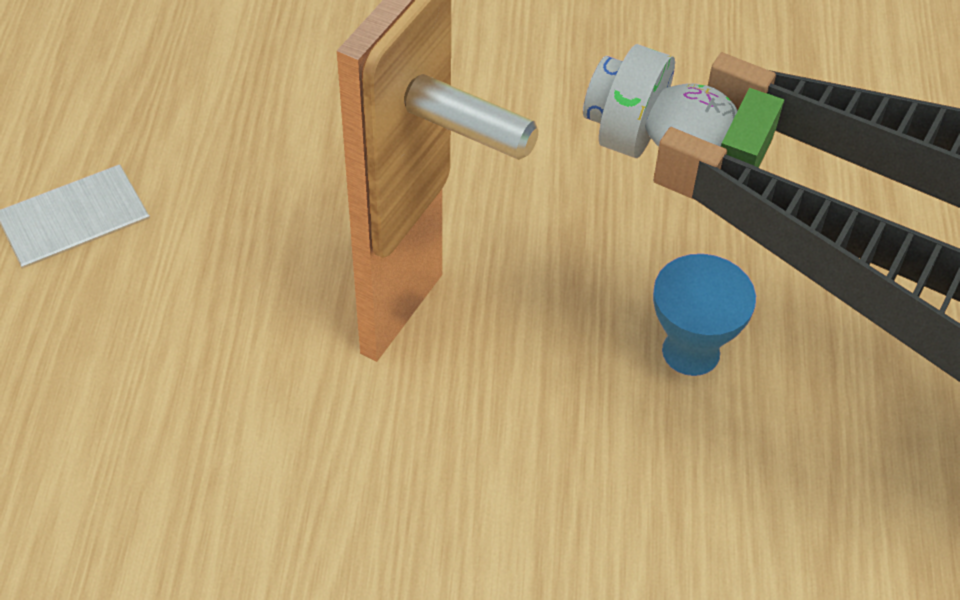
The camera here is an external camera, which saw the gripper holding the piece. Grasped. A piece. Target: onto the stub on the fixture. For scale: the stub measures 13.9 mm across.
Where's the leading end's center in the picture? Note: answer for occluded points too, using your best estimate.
x=595, y=86

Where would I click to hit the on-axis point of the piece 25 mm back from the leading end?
x=663, y=111

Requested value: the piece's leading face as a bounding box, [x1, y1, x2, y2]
[582, 55, 608, 117]

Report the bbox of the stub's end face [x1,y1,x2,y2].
[524, 128, 538, 156]

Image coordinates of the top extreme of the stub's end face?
x=537, y=128

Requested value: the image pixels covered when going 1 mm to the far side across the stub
0.9

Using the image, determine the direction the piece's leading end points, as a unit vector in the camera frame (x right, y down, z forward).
[-0.90, -0.36, 0.23]

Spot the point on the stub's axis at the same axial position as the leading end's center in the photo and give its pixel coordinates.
x=546, y=149

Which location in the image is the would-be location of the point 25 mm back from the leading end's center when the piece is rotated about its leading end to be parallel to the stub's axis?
x=661, y=113

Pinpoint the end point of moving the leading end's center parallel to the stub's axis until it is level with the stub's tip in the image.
x=580, y=80

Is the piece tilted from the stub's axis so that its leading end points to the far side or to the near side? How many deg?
3.7 degrees to the near side

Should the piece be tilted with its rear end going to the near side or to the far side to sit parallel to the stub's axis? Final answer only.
Near side

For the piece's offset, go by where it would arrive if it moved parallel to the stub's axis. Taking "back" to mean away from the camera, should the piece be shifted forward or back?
forward

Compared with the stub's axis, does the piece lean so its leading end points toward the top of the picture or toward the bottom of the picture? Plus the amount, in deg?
2.8 degrees down

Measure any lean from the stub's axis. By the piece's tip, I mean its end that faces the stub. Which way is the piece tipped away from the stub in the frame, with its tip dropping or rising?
dropping
